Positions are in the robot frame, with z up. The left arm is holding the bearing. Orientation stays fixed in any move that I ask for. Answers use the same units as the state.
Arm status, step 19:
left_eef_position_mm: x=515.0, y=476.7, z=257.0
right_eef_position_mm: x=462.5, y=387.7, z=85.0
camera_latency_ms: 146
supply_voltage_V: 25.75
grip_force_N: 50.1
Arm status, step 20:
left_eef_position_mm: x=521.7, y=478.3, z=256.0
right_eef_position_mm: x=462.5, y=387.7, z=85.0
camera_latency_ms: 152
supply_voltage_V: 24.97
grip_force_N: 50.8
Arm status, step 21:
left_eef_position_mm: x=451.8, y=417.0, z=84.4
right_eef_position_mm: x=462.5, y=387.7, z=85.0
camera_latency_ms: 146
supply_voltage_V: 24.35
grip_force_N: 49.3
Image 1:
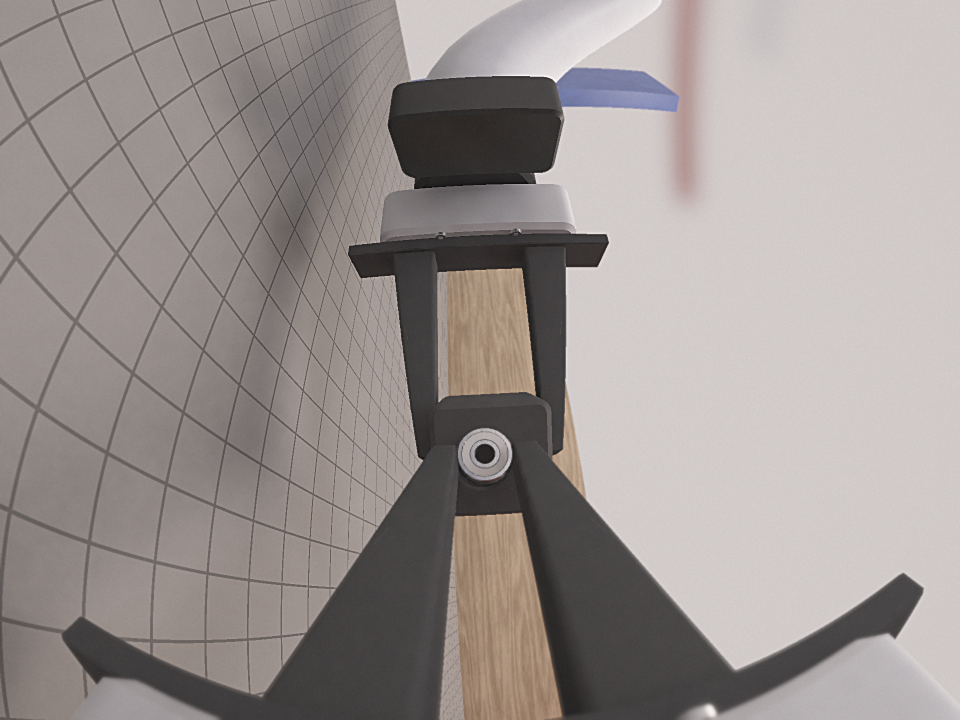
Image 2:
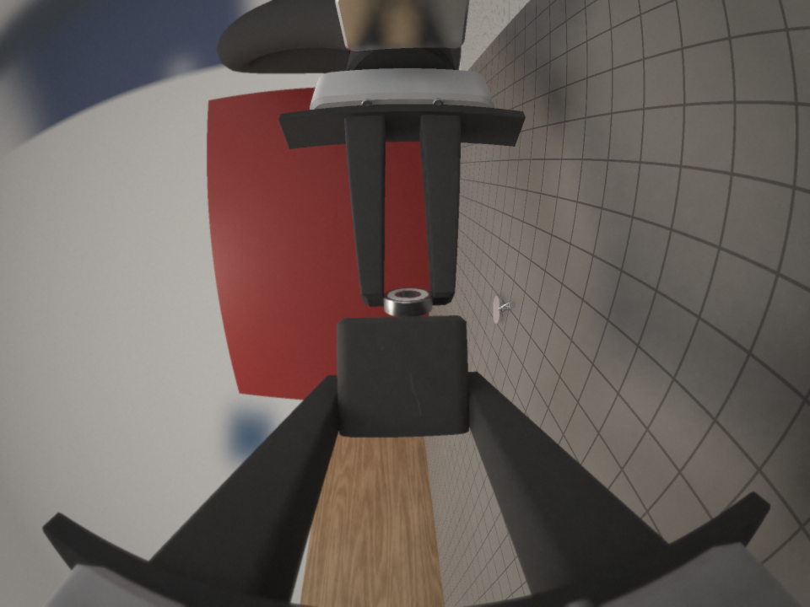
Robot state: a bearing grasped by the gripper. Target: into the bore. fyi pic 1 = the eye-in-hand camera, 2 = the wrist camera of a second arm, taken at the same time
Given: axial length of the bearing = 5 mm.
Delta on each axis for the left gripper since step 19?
x=-63.2, y=-59.7, z=-172.6
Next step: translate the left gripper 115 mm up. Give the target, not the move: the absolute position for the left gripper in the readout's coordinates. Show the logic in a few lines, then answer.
Now at x=451.8, y=417.0, z=84.4
Move by x=0.0, y=0.0, z=115.0
x: 451.8 + 0.0 = 451.8
y: 417.0 + 0.0 = 417.0
z: 84.4 + 115.0 = 199.4
=> x=451.8, y=417.0, z=199.4
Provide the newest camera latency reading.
146 ms
